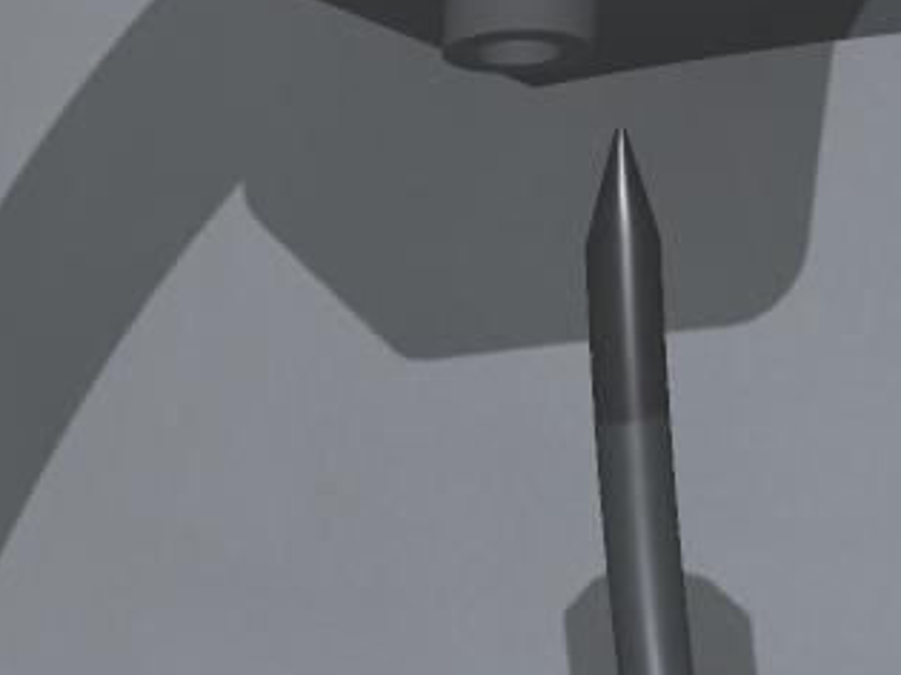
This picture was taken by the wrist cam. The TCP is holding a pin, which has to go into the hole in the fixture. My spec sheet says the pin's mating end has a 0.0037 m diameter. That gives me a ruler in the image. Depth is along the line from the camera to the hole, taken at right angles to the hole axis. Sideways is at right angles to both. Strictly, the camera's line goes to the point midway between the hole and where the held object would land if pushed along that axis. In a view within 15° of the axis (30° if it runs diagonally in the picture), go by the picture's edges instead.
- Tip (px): (620, 129)
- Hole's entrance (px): (518, 52)
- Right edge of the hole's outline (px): (561, 51)
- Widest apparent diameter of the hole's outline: 86 px
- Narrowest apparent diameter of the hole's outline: 24 px
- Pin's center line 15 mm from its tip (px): (634, 443)
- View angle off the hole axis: 74°
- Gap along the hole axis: 3.4 mm
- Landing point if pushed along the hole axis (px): (623, 61)
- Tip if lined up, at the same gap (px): (514, 123)
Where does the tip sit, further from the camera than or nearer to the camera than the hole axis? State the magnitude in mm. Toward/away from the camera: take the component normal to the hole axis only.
2.1 mm further
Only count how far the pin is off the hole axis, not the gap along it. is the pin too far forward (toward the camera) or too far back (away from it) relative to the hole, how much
too far back, 2.1 mm
